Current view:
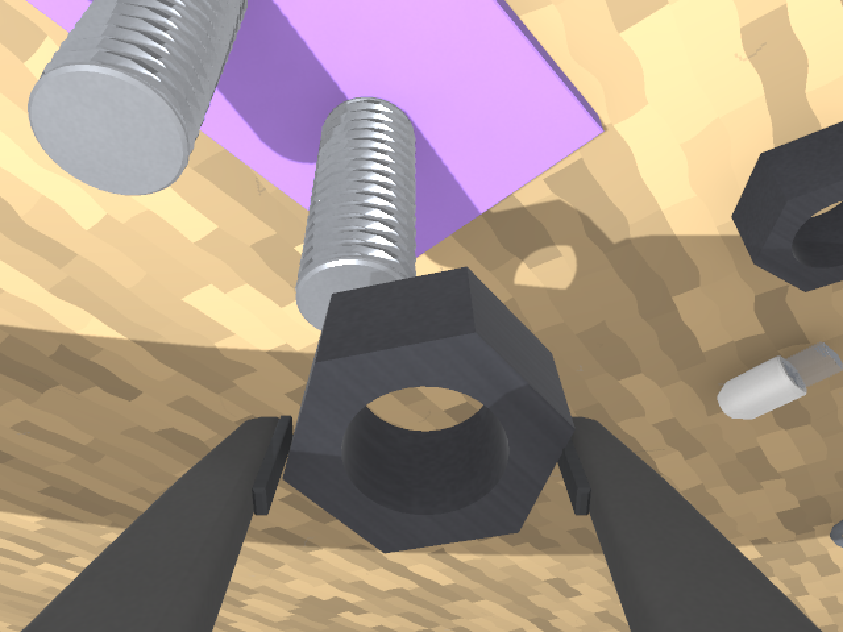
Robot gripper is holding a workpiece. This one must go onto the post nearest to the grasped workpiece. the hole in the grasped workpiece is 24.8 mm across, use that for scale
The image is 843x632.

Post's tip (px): [355, 304]
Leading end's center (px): [424, 375]
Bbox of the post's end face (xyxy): [298, 264, 410, 340]
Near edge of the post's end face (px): [354, 264]
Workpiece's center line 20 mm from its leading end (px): [425, 452]
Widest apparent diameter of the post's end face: 112 px
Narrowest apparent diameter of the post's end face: 75 px
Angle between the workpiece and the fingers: 9°
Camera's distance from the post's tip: 13.1 cm
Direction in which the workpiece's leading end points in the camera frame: [0.00, -0.50, 0.87]
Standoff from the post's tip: 18.3 mm
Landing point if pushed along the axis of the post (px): [423, 298]
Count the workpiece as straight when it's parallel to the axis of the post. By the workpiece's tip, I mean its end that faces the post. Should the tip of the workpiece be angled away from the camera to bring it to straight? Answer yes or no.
no
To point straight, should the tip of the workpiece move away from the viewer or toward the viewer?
toward
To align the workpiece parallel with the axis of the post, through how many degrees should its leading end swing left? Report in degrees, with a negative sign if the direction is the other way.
1
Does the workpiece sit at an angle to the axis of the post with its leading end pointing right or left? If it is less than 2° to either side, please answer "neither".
neither
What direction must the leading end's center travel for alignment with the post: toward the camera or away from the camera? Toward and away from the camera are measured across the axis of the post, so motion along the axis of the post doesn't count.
Away
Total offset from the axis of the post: 13.4 mm
